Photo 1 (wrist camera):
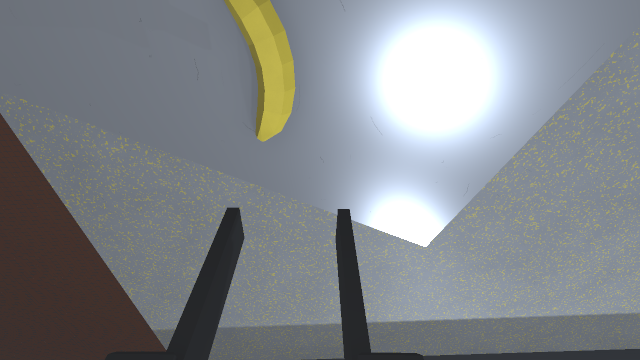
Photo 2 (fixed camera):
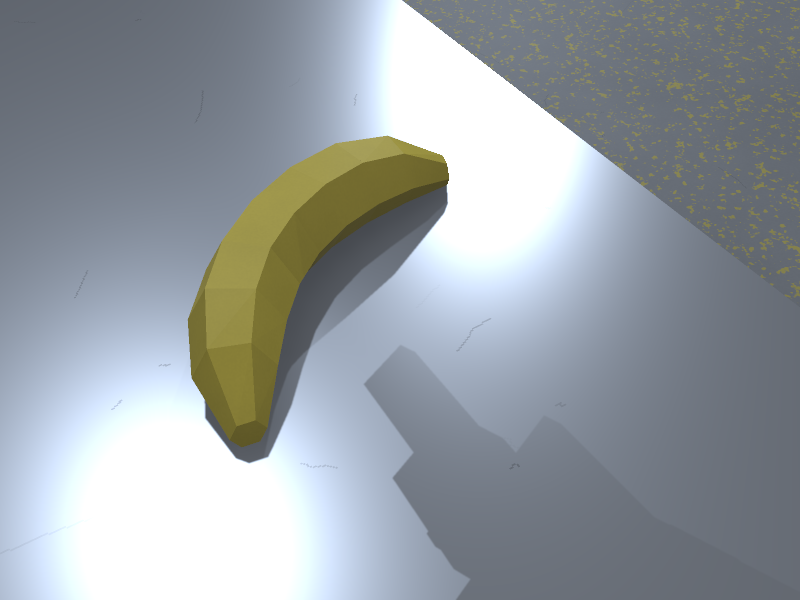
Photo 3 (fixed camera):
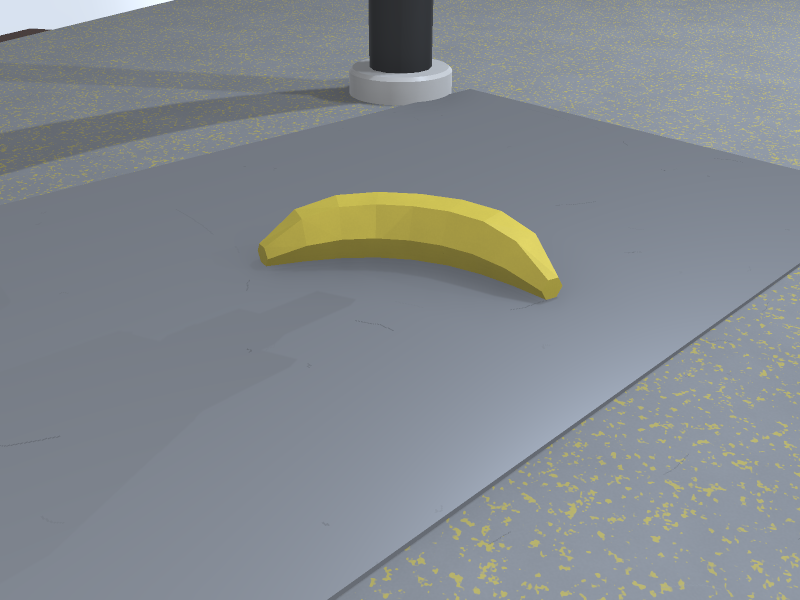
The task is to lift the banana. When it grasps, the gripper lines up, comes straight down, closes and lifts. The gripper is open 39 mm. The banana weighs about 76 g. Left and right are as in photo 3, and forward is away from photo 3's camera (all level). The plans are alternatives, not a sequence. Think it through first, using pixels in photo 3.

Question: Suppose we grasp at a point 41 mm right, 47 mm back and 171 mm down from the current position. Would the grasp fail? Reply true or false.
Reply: Open fingertips: [581, 291] and [597, 255]
Their height above the table: 7 mm
Way in: clear.
Between the pads: nothing. They close 2 mm to the side of it.
Answer: true

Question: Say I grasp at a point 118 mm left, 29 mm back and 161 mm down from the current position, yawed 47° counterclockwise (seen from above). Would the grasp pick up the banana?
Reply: Open fingertips: [239, 220] and [260, 252]
Their height above the table: 17 mm
Way in: clear.
Between the pads: nothing. They close 5 mm short of it.
Answer: No.

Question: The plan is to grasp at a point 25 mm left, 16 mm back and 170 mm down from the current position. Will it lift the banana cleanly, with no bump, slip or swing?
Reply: Open fingertips: [429, 257] and [456, 226]
Their height above the table: 9 mm
Way in: clear.
The fingers overlap it by 20 mm from their tips.
Width at the pads: 33 mm
Once gripped, the pads press on it head-on.
Weight: about 76 g
Center of mass: [413, 234], 17 mm horizontally from the middle of where it's gripped
The pads can hold that.
Answer: Yes.
